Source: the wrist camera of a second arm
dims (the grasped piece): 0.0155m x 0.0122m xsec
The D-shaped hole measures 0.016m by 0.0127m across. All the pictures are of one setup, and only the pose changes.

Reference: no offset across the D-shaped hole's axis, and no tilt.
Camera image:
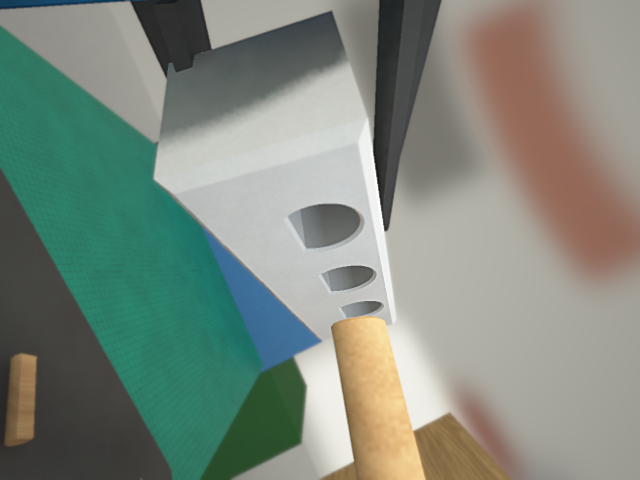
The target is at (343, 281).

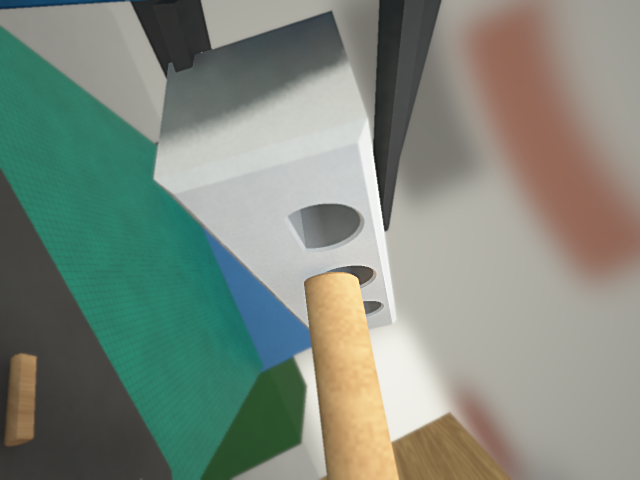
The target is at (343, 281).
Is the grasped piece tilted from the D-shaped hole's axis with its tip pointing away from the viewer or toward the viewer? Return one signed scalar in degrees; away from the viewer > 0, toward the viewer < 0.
-2
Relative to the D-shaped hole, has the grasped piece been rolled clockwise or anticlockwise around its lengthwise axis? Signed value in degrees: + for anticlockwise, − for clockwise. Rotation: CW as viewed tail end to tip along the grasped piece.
4

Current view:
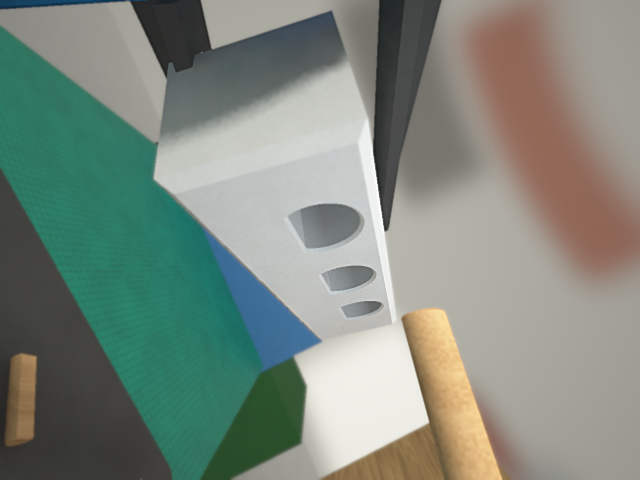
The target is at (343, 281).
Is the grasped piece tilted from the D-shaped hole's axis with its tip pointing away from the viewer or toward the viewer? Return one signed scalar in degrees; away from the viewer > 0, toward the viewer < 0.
0
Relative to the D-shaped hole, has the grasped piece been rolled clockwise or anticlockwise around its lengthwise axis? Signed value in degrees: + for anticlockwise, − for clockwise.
13

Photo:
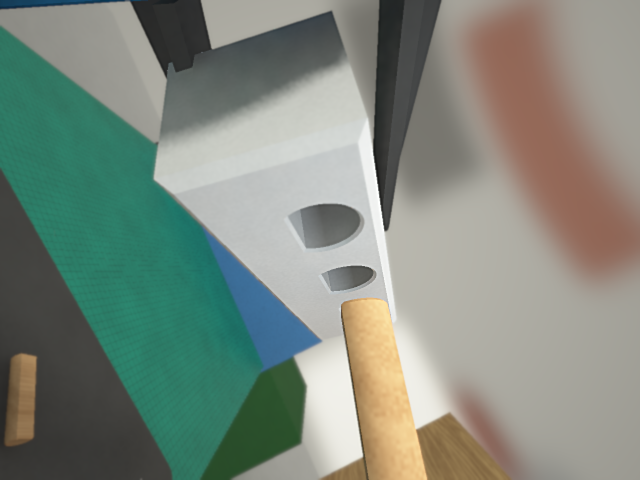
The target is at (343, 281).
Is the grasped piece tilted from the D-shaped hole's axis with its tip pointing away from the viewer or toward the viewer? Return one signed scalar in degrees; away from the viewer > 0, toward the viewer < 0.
-2
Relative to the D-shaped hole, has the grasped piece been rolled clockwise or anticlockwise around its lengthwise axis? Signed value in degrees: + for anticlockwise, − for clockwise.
-10

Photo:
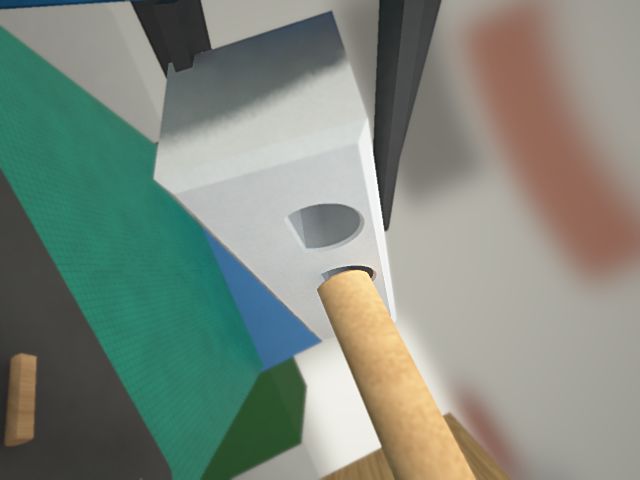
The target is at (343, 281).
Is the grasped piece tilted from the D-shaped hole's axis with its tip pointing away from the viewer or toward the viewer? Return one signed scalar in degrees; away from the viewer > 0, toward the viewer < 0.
3
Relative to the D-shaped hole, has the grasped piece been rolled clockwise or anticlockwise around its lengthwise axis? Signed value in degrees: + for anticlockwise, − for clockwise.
10

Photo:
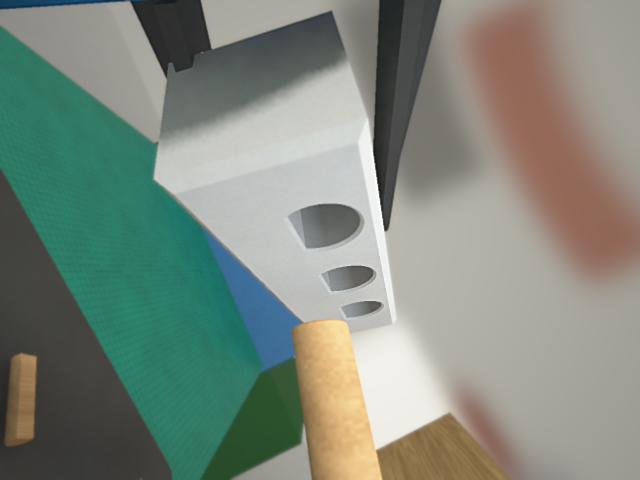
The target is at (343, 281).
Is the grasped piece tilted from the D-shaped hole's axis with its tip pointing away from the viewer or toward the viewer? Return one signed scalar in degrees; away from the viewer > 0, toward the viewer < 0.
-1
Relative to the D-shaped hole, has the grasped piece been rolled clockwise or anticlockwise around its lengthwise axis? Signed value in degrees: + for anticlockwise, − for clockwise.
3

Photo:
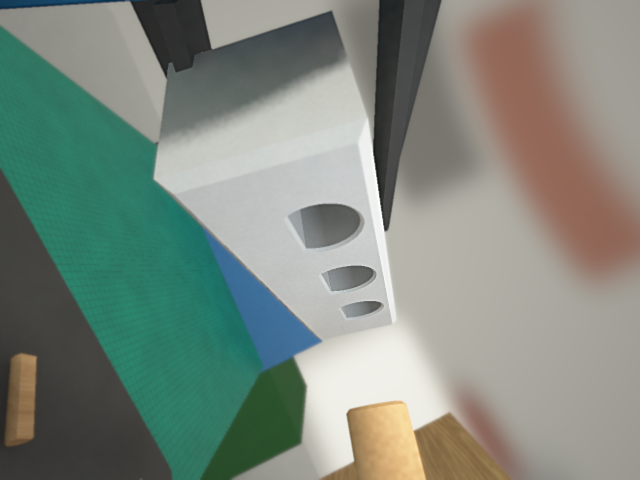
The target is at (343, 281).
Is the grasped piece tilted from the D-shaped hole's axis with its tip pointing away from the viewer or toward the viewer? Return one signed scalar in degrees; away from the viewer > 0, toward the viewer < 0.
0
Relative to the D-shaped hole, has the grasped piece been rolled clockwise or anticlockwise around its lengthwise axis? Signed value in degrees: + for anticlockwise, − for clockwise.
0

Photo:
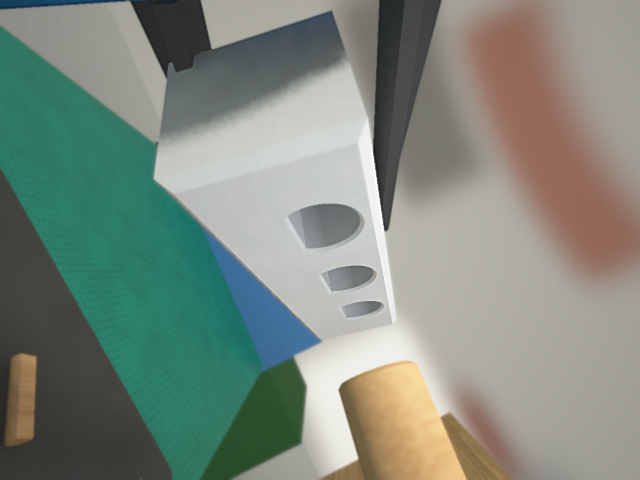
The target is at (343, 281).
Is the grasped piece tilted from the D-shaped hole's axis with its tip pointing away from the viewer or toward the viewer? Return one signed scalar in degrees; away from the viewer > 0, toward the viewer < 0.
1
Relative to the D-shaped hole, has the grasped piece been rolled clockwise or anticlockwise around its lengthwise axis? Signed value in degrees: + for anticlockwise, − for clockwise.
23
